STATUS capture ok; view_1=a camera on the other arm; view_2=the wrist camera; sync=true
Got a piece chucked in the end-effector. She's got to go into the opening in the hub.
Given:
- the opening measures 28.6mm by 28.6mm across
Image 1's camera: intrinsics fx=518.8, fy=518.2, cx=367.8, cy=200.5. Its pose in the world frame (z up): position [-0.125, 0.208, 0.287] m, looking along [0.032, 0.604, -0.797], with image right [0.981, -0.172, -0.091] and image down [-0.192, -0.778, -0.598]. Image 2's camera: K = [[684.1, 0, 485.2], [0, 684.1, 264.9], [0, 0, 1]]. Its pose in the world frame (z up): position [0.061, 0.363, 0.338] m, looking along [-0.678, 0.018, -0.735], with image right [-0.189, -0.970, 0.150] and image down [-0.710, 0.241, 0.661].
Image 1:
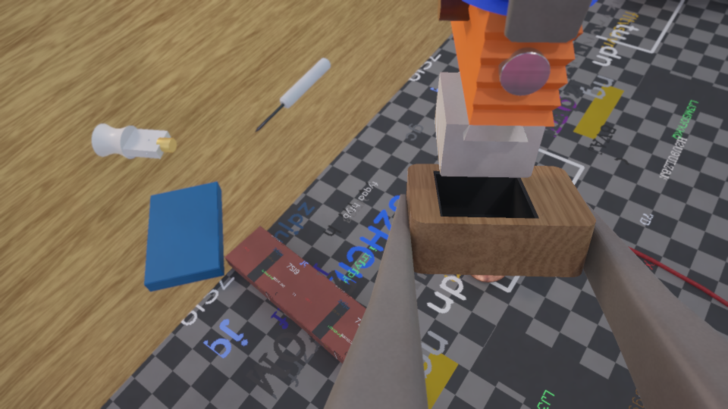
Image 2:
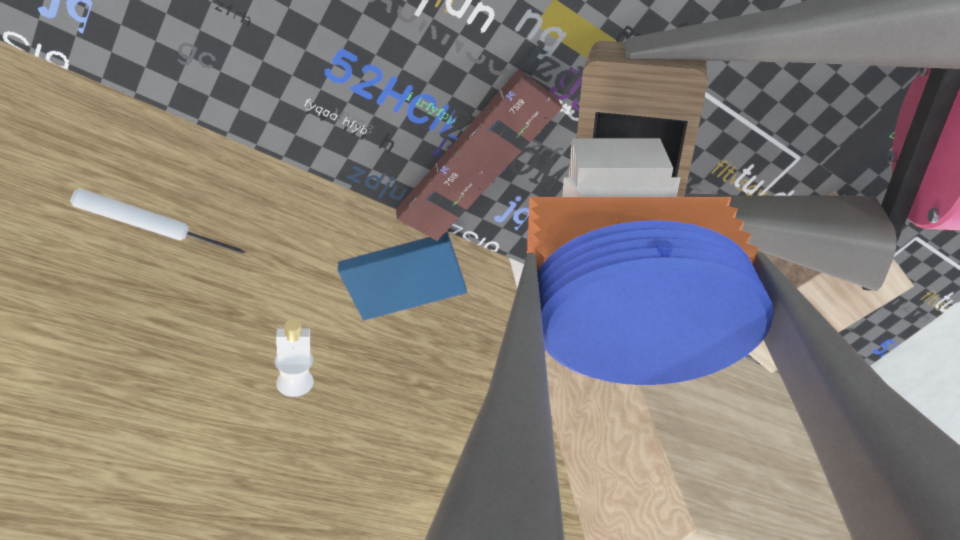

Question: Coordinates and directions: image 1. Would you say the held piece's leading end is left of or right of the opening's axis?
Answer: left

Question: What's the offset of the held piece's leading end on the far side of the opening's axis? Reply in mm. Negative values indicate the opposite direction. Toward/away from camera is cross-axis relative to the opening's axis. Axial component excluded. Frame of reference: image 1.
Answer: +6.7

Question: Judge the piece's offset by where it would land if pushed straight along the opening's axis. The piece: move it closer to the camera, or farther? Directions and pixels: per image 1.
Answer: Closer

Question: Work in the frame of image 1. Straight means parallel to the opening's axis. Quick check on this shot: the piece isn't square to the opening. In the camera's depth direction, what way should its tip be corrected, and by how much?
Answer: Toward the camera, 13.2°

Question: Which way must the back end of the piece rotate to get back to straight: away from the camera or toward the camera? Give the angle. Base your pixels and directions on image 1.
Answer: Away from the camera, 13.2°
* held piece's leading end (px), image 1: (479, 150)
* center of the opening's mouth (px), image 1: (482, 192)
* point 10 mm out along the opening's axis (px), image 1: (485, 166)
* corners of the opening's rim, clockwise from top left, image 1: (435, 172), (516, 173), (536, 217), (442, 215)
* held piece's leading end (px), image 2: (610, 175)
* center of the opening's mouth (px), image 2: (635, 156)
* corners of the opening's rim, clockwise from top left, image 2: (597, 114), (685, 122), (670, 197), (589, 187)
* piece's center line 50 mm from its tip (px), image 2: (637, 265)
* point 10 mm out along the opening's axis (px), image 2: (633, 170)
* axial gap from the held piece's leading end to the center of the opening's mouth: 12.3 mm
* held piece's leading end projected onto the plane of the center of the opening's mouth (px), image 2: (613, 157)
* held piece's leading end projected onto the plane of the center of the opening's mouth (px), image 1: (475, 182)

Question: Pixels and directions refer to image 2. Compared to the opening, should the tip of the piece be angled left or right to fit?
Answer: Right.

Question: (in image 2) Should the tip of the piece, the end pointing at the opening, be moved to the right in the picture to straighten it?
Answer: Yes
